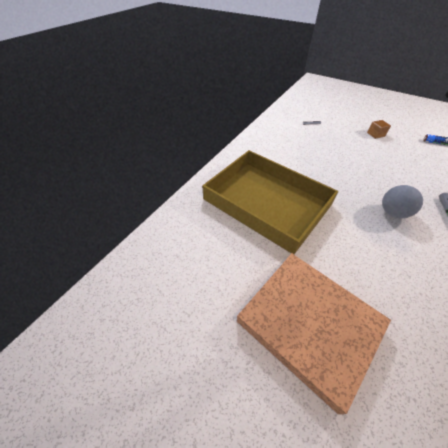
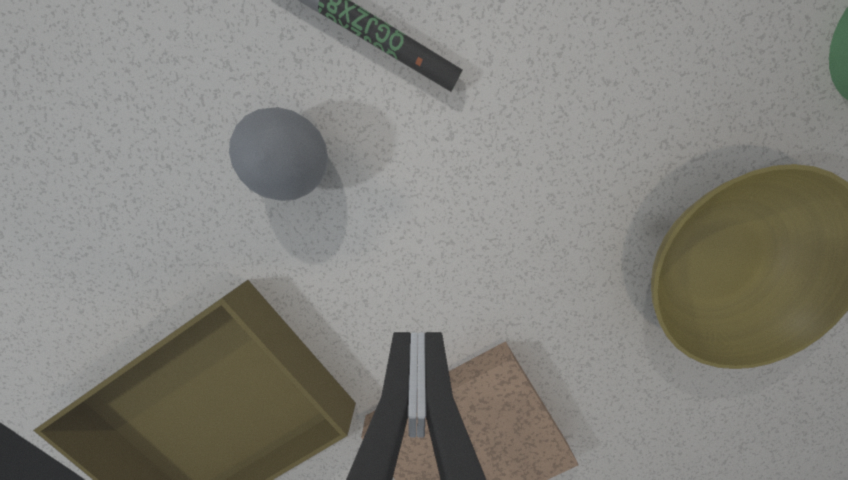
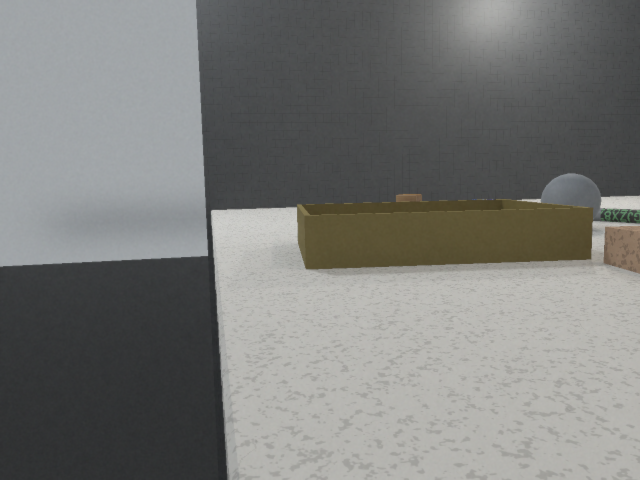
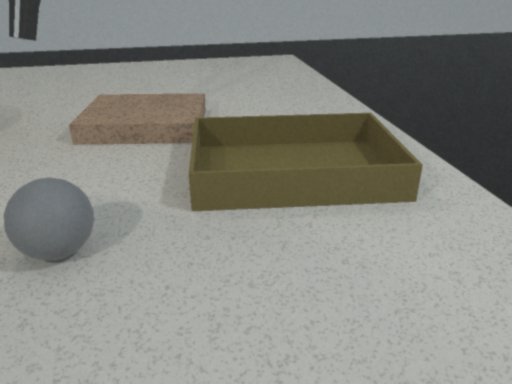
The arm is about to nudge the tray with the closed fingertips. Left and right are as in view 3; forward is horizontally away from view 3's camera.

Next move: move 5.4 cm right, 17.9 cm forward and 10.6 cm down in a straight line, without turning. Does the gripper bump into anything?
No.
